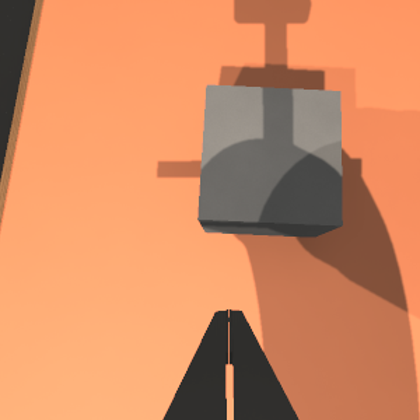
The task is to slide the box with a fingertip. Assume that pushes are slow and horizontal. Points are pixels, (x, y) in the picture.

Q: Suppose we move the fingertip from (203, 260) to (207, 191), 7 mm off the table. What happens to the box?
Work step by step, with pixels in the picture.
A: In the picture, it goes mostly up.
The center of mass is at (266, 169). Projected to the push's height, it's at (262, 179).
The push's line passes left of the center of mass.
Pushing up, left of the center of mass, turns it clockwise.
Answer: It slides, and turns clockwise by about 20° (seen from above).
